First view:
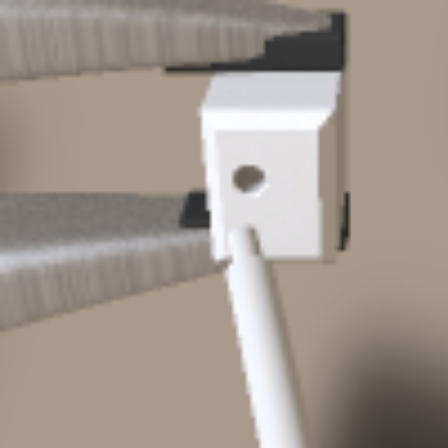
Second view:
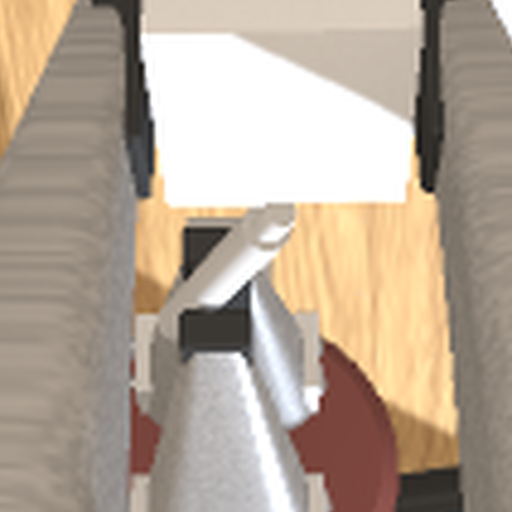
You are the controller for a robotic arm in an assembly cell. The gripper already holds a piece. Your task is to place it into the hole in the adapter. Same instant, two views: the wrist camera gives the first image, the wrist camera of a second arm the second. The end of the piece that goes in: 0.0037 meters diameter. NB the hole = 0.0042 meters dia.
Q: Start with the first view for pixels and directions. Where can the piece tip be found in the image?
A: (242, 234)
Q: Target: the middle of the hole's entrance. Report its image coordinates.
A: (249, 180)
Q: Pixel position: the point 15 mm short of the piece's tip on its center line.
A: (262, 327)
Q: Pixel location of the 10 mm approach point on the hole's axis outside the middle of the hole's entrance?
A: (239, 218)
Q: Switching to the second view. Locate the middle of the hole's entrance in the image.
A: (308, 164)
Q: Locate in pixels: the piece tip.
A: (282, 211)
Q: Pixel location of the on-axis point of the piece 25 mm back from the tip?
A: (227, 267)
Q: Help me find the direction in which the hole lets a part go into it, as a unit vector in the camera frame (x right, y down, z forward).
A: [-0.01, -0.69, -0.72]
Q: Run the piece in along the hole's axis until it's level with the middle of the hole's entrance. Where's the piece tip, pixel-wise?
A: (280, 164)
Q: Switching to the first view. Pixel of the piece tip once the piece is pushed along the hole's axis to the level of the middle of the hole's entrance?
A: (251, 199)
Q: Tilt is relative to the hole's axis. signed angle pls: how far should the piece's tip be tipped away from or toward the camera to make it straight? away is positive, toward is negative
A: +12.8°
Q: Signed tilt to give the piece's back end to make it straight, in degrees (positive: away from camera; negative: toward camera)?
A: -12.8°
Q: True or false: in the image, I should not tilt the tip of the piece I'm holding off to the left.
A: True
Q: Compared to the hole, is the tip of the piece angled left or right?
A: Left.
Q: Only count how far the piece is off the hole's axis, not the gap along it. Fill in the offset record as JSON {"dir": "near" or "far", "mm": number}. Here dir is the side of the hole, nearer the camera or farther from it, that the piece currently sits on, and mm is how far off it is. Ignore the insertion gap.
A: {"dir": "far", "mm": 2.8}
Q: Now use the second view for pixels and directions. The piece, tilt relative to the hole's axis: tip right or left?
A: Right
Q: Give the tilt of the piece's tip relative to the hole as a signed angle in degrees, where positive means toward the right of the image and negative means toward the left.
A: +17.1°
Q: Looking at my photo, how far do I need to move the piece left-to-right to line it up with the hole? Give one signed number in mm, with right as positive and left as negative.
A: +2.9 mm
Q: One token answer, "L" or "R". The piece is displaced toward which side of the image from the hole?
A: L
